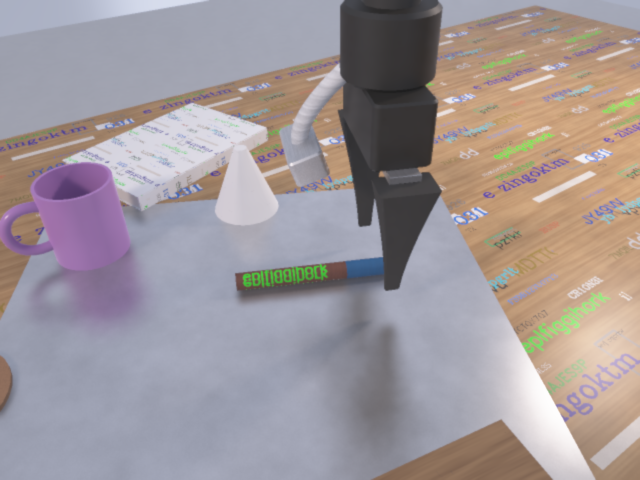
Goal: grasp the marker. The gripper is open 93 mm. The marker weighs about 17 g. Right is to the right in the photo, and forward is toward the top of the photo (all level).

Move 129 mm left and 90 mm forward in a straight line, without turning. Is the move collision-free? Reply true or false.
false
